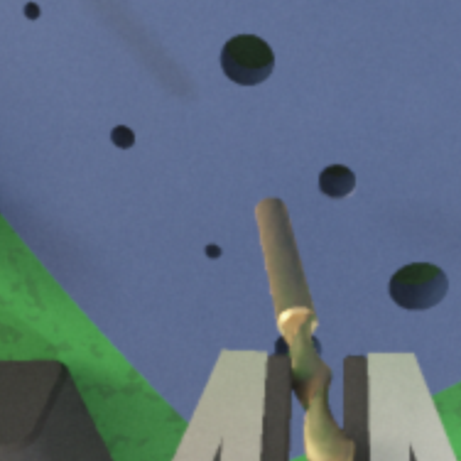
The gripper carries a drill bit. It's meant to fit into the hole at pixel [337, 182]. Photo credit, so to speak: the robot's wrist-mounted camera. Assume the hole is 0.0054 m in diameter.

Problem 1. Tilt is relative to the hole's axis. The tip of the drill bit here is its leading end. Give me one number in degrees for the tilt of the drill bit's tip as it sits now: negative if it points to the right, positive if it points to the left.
+10°

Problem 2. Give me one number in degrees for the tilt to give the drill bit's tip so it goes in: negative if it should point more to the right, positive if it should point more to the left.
-10°

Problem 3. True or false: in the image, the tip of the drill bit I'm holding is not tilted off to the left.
False

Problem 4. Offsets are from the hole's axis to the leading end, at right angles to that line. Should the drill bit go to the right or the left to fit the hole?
It should go to the right.
